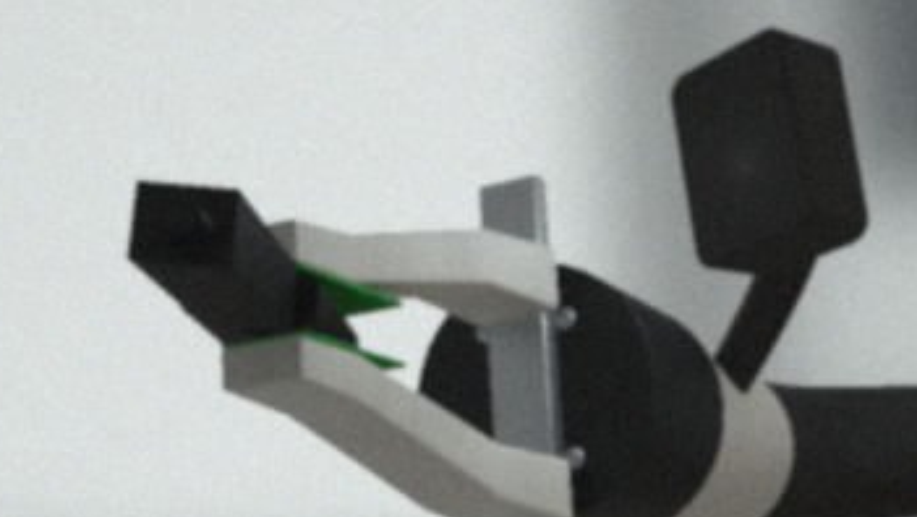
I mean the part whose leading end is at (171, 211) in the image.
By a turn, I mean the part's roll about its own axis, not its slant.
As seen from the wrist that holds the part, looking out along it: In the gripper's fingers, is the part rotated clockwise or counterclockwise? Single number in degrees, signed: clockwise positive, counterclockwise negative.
-9

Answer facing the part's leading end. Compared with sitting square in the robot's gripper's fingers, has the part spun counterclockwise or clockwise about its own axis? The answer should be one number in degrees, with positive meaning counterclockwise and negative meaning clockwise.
-9
